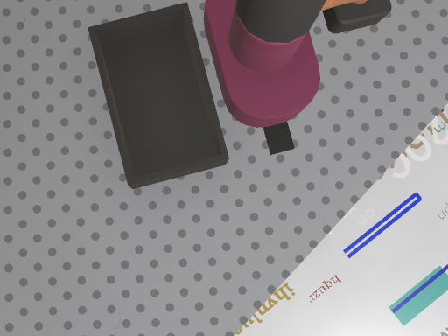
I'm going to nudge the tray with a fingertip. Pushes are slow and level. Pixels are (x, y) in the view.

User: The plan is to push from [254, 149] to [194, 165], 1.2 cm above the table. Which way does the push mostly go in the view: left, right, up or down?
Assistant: left

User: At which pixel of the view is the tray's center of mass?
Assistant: [159, 99]

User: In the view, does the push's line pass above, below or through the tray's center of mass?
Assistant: Below it

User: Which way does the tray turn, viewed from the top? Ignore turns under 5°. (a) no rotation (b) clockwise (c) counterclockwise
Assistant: b
